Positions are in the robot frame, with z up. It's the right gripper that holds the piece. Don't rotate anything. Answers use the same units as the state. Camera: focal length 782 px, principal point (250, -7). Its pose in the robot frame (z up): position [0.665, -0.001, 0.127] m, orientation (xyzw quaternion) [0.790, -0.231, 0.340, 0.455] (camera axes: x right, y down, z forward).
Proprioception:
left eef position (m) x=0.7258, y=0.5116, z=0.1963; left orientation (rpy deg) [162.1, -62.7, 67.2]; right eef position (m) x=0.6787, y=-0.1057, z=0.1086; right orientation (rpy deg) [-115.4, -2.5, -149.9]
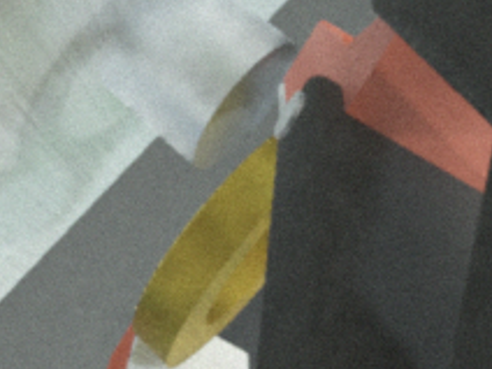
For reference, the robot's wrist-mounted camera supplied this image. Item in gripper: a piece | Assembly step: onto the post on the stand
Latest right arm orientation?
[-115.4, -2.5, -149.9]

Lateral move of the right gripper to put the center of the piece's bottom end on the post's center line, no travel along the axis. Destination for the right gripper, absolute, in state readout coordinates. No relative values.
x=0.6907, y=-0.1018, z=0.1086
